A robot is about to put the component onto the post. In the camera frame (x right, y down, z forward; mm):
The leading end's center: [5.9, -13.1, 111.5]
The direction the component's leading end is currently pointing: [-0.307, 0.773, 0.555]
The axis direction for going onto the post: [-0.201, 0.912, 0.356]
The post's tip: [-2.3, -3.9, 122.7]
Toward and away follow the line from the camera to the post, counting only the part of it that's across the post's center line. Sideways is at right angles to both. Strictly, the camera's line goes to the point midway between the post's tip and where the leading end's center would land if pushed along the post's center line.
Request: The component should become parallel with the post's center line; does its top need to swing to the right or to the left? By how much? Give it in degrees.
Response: 8° left
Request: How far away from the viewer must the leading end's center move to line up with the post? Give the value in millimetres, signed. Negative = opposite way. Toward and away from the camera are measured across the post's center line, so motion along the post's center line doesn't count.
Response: 6.6
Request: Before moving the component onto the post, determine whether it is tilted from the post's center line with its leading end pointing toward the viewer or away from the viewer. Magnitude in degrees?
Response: 13° away
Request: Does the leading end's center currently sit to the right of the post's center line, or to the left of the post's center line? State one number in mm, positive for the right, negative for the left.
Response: 6.1
